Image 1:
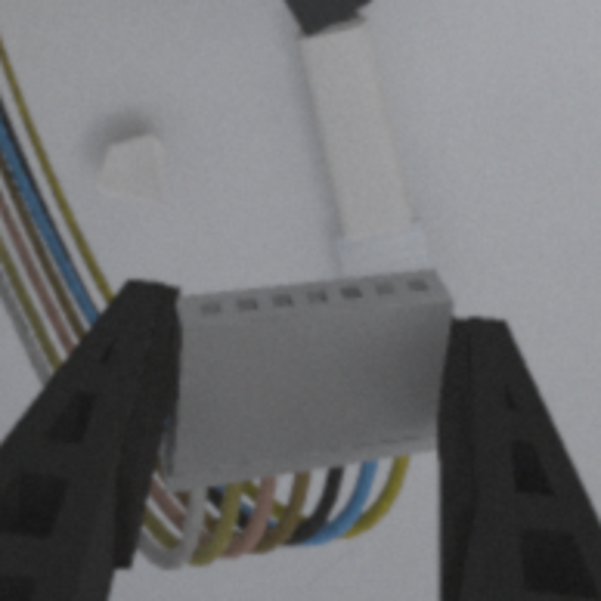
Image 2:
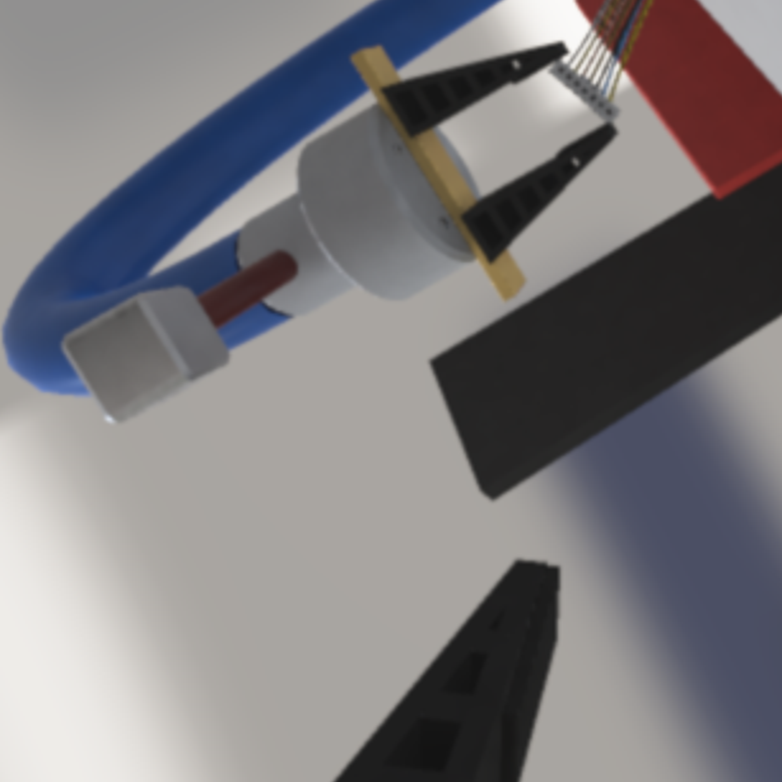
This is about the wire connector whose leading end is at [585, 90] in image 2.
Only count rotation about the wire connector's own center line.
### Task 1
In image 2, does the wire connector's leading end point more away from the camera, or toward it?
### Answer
Toward

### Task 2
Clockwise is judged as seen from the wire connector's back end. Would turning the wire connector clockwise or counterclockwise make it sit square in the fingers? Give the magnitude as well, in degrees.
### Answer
Counterclockwise, 18 degrees

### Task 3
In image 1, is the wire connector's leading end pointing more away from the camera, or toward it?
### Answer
Toward
